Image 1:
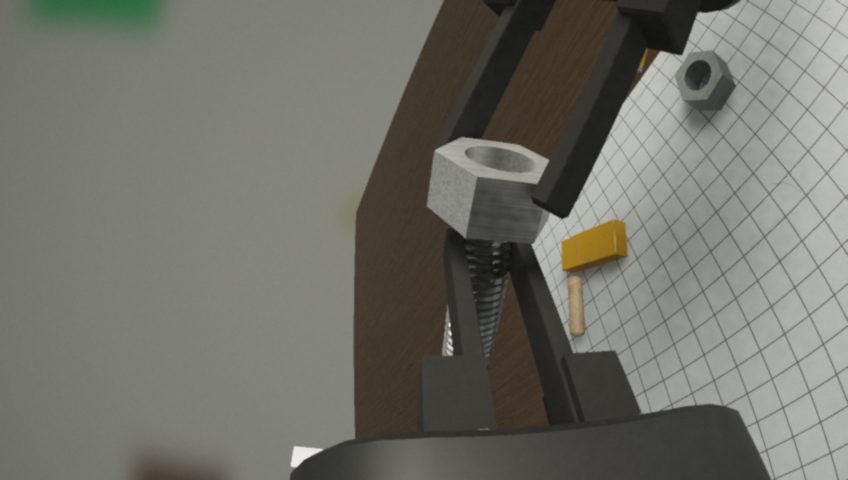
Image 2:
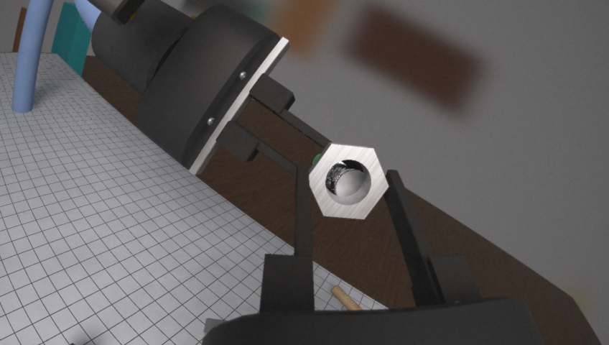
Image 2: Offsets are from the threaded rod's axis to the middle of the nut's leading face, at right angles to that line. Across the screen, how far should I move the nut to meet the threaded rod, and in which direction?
8 mm to the right
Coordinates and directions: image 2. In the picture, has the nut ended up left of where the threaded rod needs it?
Yes
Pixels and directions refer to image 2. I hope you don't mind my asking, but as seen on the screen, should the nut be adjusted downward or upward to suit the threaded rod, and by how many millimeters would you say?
Downward, 8 mm
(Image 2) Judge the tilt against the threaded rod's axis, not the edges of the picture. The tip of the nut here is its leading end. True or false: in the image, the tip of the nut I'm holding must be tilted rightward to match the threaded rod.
False
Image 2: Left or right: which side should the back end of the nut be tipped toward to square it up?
Right
